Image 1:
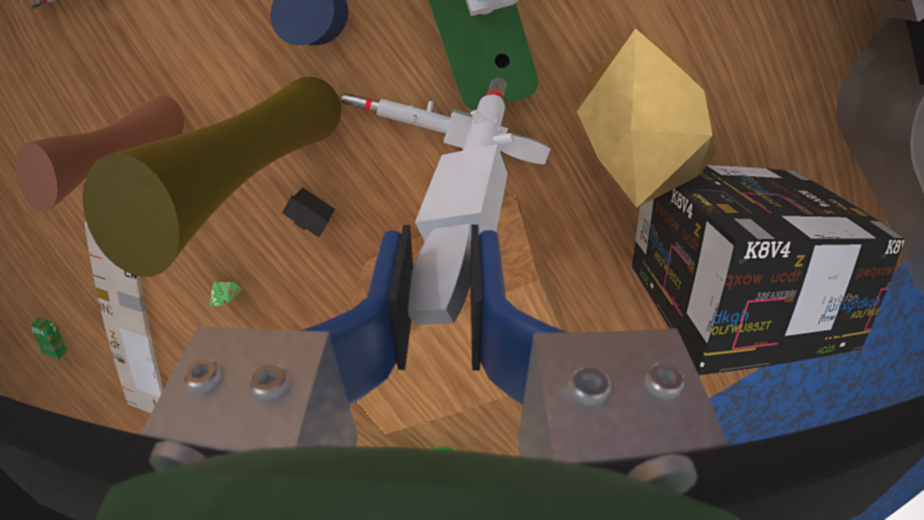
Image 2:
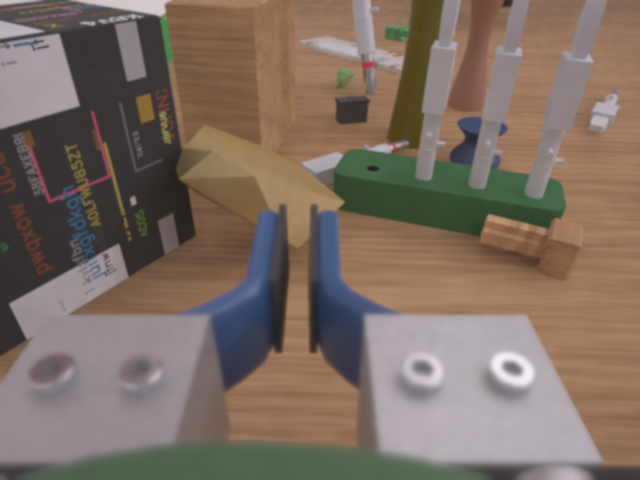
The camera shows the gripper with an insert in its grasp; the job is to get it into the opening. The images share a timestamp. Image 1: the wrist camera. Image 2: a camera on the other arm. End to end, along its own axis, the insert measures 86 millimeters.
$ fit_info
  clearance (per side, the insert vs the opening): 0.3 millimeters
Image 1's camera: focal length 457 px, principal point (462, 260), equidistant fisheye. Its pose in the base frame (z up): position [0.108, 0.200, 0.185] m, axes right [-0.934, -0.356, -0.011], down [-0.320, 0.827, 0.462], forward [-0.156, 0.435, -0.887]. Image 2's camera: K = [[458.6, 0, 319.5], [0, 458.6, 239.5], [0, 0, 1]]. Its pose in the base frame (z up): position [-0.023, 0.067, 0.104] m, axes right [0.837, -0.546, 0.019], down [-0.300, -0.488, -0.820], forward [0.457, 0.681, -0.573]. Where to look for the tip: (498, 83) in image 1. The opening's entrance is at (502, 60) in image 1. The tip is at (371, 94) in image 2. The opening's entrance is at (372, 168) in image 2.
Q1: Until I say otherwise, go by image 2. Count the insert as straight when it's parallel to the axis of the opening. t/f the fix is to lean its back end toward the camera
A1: true

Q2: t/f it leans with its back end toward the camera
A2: false

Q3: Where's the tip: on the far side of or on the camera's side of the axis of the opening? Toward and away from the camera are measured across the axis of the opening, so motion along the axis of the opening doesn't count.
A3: far side

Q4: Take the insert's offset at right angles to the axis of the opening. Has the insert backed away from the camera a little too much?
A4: Yes

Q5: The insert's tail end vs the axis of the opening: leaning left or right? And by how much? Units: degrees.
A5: 11° left

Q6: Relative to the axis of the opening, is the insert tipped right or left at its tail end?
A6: left
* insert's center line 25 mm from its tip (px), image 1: (487, 122)
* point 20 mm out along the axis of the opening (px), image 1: (507, 63)
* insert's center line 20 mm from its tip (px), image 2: (365, 41)
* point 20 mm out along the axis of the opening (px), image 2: (377, 123)
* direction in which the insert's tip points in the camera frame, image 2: [0.14, 0.95, 0.26]
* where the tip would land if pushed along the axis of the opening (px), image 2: (365, 162)
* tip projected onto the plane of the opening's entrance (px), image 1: (493, 75)
